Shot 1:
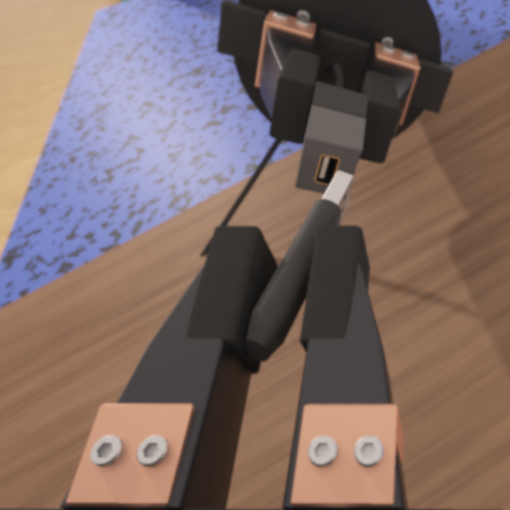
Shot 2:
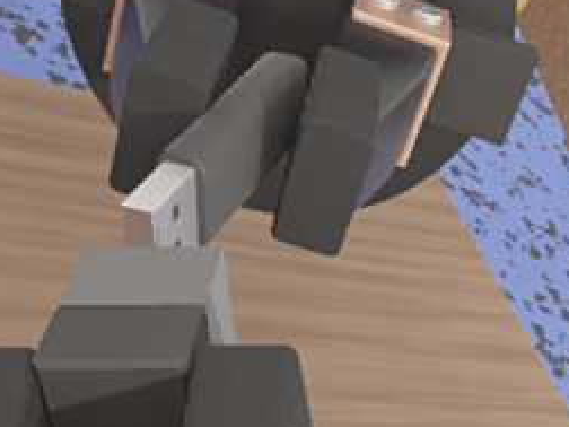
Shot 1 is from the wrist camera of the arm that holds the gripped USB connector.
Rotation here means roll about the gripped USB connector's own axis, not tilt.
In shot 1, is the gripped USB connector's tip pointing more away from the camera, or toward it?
away
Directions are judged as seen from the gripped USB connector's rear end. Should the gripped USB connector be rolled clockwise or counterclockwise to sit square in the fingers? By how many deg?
counterclockwise, 14.6°
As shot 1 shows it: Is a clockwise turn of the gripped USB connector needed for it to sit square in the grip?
no
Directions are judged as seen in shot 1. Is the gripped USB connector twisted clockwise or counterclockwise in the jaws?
clockwise
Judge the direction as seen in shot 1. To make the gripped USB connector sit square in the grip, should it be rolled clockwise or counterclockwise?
counterclockwise
